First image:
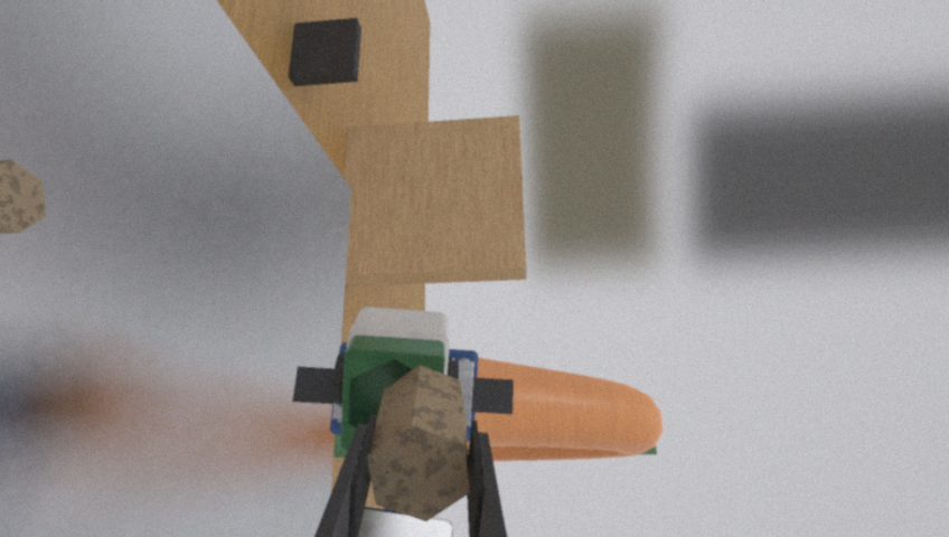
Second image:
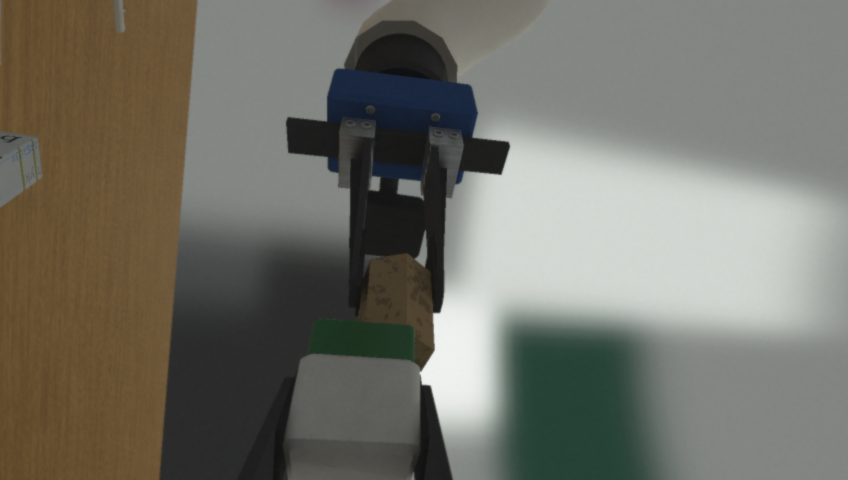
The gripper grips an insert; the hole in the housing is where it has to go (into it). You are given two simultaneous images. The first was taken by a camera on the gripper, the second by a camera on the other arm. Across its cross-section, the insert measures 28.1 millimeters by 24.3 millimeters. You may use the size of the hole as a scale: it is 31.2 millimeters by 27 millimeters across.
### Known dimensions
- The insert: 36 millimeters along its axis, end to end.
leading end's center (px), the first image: (425, 405)
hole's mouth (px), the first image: (392, 404)
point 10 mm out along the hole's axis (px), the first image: (388, 420)
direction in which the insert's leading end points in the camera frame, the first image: [-0.05, -0.24, 0.97]
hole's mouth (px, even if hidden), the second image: (362, 353)
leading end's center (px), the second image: (394, 355)
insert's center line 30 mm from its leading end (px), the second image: (395, 288)
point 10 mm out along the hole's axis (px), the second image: (364, 328)
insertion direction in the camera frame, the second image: [0.01, 0.68, -0.73]
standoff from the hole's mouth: 0.3 mm
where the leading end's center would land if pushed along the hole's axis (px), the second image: (394, 356)
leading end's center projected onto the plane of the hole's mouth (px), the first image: (425, 404)

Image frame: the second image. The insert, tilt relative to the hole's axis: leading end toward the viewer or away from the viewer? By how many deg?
0°

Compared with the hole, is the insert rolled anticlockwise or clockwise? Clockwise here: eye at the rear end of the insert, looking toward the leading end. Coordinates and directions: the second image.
anticlockwise

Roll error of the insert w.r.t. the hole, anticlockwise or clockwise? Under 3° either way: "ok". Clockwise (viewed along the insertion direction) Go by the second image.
anticlockwise
